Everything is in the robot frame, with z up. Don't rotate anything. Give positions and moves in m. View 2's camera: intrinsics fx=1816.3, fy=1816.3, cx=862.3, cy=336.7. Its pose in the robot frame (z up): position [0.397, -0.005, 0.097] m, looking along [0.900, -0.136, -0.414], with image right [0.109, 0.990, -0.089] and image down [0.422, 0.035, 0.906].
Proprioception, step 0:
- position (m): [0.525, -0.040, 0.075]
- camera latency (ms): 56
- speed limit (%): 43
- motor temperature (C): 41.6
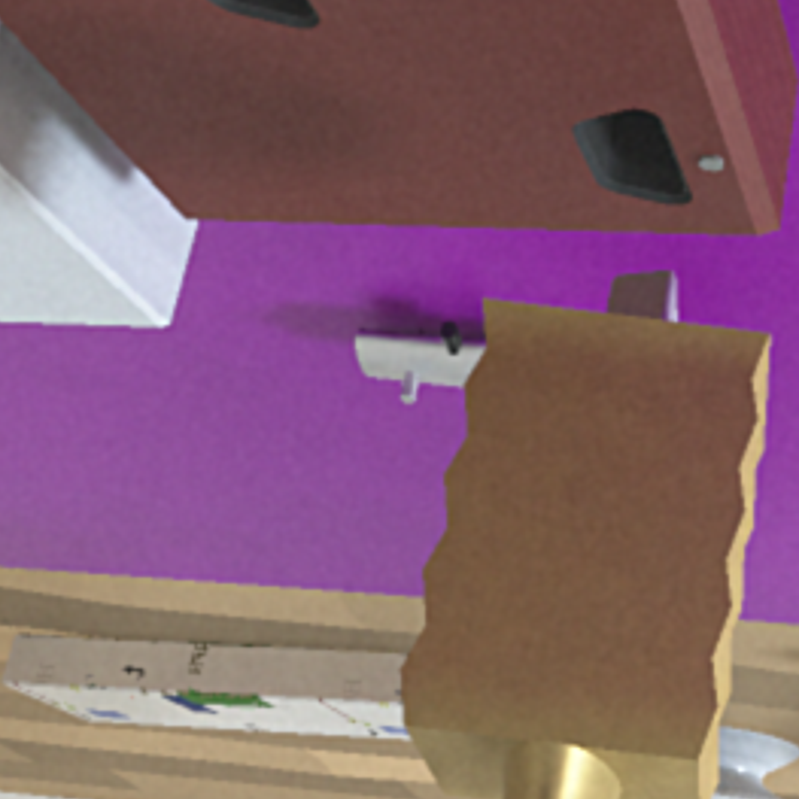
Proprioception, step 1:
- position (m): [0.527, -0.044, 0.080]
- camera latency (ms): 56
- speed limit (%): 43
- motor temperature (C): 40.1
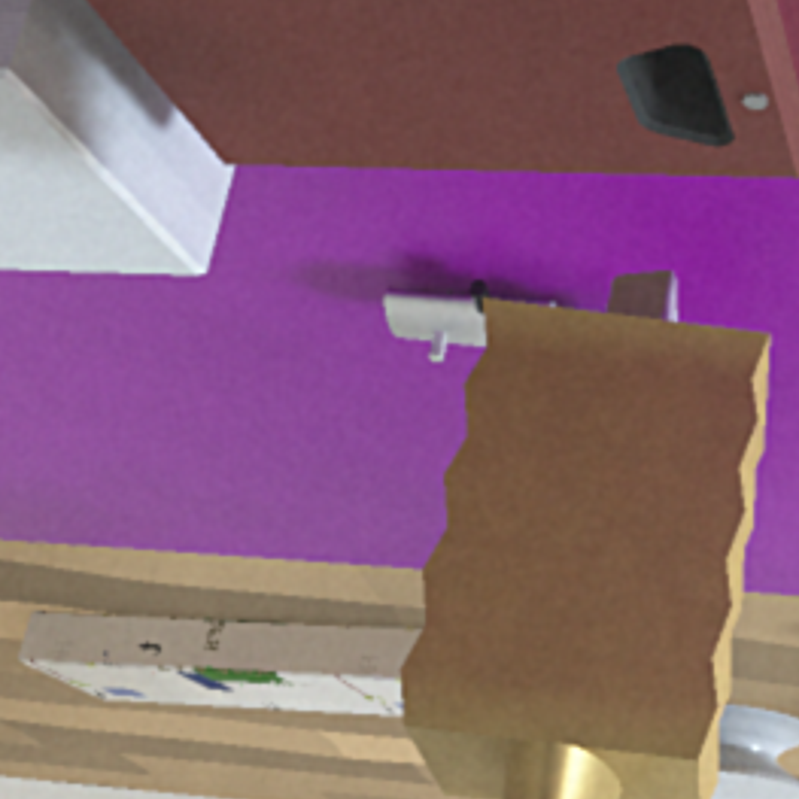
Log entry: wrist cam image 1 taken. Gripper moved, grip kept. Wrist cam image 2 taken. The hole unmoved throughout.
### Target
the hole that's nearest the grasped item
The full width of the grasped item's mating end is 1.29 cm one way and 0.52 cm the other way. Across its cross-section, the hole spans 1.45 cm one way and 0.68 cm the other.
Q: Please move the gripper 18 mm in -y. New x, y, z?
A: [0.527, -0.062, 0.080]

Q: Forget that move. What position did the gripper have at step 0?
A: [0.525, -0.040, 0.075]

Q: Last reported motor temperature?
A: 40.1 C
